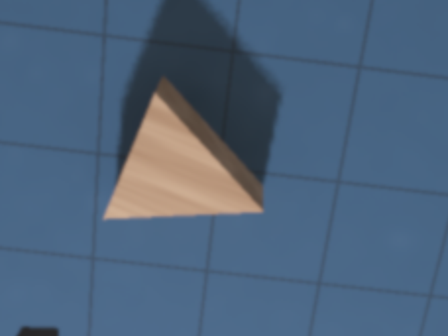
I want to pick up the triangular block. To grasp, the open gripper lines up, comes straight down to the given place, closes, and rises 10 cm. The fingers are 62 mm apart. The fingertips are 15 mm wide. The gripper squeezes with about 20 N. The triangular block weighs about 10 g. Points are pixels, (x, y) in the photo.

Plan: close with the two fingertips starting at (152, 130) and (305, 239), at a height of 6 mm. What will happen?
A finger hits the triangular block on the way in.
